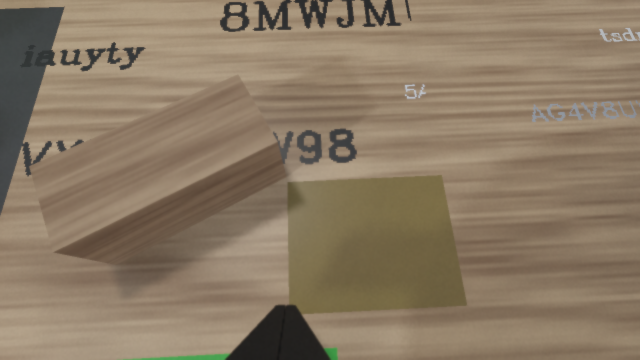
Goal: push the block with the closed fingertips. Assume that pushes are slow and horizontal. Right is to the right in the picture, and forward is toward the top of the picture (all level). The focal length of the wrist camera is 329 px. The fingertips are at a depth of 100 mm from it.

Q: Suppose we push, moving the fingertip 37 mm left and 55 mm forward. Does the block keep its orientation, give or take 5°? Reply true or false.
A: false
